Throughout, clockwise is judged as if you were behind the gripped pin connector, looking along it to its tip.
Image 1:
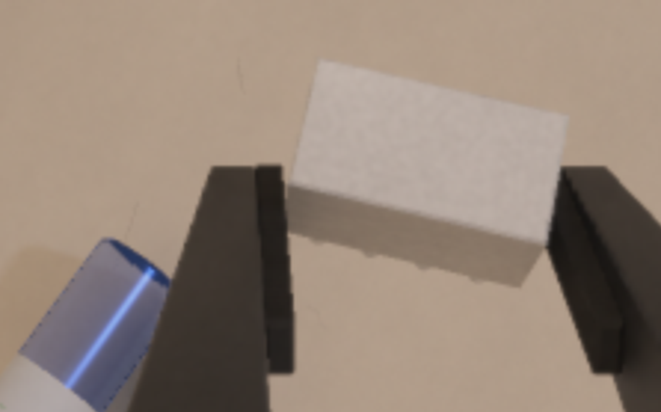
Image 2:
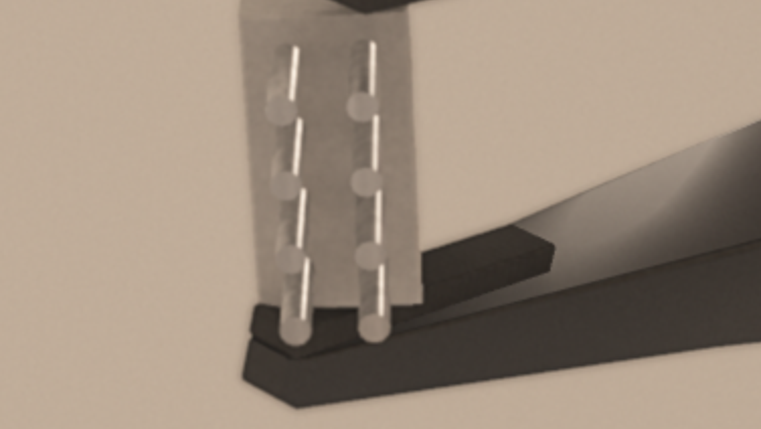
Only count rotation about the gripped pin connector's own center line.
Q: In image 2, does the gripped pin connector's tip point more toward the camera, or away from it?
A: toward
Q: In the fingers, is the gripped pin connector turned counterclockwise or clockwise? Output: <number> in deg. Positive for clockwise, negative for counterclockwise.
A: 13.7
